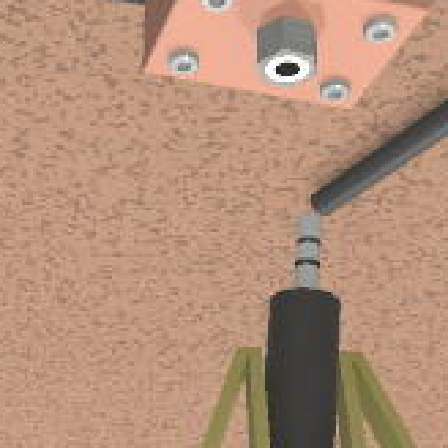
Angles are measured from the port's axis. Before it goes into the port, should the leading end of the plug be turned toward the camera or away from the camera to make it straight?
toward
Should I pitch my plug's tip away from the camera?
No.
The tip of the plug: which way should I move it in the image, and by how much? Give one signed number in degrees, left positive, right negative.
4°
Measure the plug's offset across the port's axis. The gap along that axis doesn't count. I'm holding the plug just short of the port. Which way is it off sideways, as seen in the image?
Right.
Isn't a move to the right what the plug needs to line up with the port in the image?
No
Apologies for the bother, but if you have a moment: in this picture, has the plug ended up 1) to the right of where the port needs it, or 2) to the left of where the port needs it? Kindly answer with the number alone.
1
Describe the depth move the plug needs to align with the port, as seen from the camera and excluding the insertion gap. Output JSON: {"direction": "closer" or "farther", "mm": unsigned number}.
{"direction": "farther", "mm": 1.3}
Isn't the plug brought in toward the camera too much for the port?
Yes
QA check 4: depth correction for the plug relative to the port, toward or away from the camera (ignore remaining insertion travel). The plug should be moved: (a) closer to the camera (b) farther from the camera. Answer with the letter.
b
